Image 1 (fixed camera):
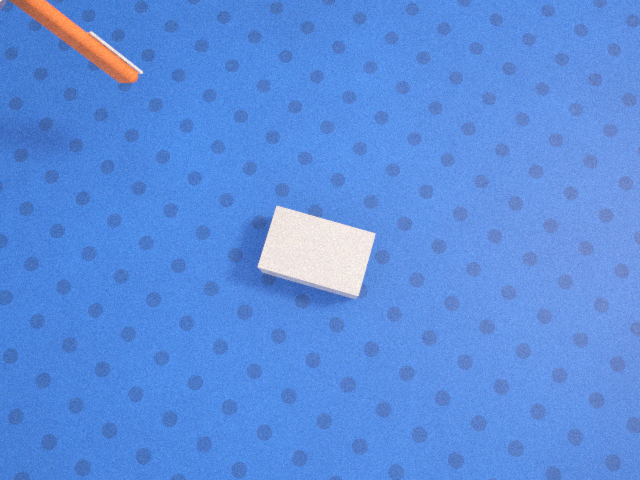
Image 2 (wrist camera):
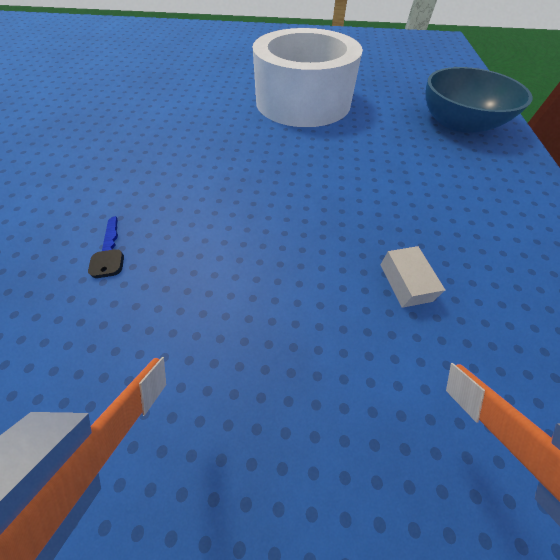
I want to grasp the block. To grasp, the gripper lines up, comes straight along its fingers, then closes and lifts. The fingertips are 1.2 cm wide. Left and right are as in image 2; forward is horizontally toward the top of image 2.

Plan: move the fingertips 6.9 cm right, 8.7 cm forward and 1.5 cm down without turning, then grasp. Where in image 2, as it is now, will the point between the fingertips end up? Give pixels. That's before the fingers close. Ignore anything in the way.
[411, 230]

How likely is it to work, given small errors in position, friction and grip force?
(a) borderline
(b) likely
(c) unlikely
c
